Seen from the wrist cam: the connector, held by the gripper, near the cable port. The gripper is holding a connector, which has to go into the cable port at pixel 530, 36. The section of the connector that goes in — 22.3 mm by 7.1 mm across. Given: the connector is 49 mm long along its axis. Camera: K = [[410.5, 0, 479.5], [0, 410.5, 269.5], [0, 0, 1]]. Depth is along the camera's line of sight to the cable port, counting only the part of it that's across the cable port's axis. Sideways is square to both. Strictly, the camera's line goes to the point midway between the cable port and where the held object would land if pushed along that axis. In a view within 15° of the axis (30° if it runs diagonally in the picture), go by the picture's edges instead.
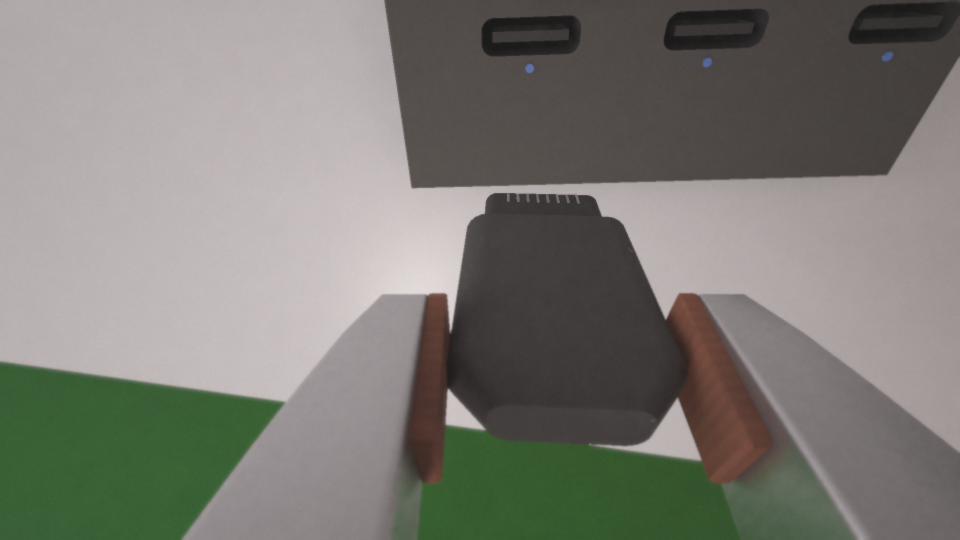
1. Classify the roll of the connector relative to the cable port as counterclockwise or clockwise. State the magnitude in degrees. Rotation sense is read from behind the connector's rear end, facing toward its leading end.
clockwise, 2 deg
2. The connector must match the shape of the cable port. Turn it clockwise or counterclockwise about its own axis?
counterclockwise
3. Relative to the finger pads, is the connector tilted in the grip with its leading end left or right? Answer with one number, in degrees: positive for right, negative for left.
3
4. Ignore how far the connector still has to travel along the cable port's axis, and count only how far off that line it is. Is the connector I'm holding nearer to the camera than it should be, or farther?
It's farther than it should be.
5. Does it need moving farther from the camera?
No.
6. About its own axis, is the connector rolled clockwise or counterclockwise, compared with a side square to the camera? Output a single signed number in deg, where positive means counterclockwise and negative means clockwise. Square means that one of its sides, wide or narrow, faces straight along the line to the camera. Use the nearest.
-12
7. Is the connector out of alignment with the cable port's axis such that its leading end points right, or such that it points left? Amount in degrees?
right, 2 deg
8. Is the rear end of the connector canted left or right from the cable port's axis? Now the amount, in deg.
left, 2 deg
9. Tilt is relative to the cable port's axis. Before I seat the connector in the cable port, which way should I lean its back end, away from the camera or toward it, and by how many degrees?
Away from the camera, by 2 degrees.
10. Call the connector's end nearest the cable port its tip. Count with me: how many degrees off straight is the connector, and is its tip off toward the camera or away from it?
2 degrees, away from the camera.
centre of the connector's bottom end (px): (540, 209)
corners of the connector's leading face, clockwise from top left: (485, 191), (598, 194), (592, 226), (485, 223)
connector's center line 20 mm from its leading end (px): (548, 267)
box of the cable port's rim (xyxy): [480, 14, 582, 57]
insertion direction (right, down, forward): [0.00, -0.61, 0.79]
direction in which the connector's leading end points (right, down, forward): [0.05, -0.60, 0.80]
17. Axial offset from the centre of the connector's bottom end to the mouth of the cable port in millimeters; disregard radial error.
Unclear when looking along the axis: about 25 to 37 mm. A side view would settle it.
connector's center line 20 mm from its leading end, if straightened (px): (554, 269)
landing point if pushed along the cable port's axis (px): (525, 146)
